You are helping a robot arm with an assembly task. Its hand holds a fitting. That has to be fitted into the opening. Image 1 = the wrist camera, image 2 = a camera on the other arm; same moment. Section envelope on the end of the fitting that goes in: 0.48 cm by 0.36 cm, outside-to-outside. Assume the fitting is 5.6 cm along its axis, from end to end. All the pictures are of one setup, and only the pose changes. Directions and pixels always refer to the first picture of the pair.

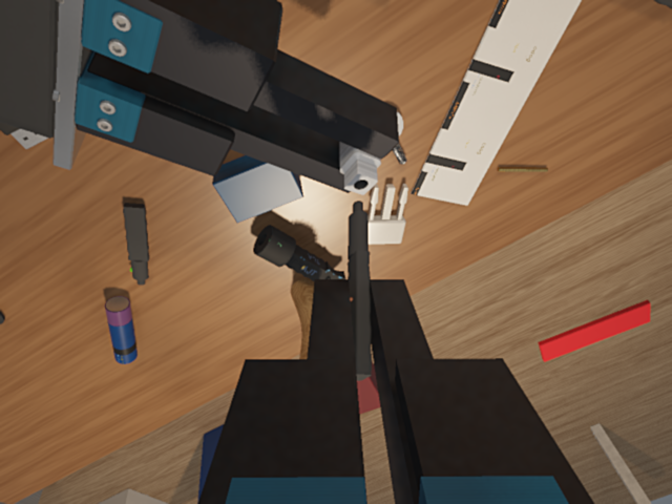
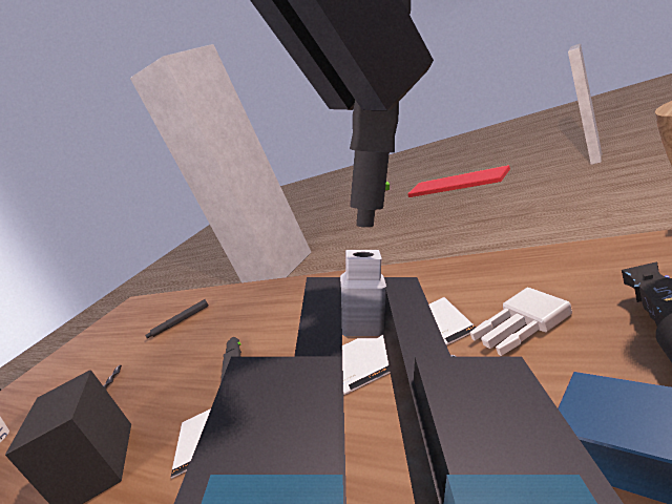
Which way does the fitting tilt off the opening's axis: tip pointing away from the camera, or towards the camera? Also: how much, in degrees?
Towards, 4°
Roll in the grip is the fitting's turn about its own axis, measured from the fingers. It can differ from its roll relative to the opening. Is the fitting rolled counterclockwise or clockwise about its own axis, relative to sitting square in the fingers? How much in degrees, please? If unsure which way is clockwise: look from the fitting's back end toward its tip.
Clockwise, 14°
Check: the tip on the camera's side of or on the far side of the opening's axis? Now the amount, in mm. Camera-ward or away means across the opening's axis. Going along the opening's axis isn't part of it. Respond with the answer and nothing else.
Camera's side, 0.6 mm
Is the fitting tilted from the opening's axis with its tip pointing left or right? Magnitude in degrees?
Right, 1°
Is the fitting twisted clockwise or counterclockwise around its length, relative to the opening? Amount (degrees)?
Counterclockwise, 15°
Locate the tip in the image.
[357, 204]

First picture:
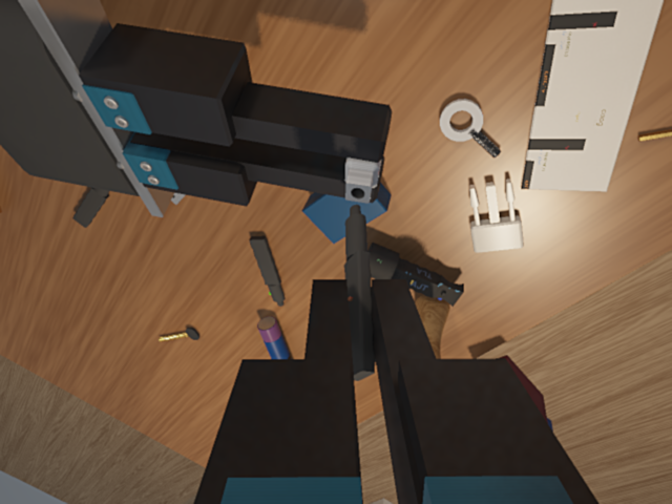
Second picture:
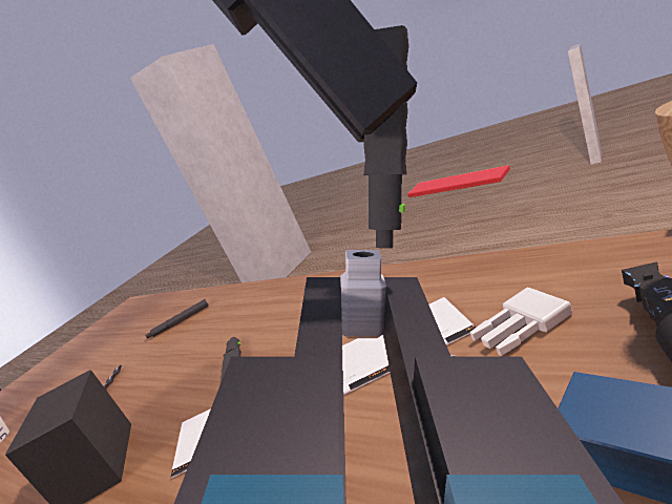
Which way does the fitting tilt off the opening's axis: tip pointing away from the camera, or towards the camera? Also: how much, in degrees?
Away, 1°
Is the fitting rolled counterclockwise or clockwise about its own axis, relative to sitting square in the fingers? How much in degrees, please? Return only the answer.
Clockwise, 23°
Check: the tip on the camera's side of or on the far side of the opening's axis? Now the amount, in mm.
Far side, 5.7 mm
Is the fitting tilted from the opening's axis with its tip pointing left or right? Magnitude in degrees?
Left, 11°
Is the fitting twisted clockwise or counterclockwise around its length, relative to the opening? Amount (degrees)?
Clockwise, 23°
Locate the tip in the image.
[355, 208]
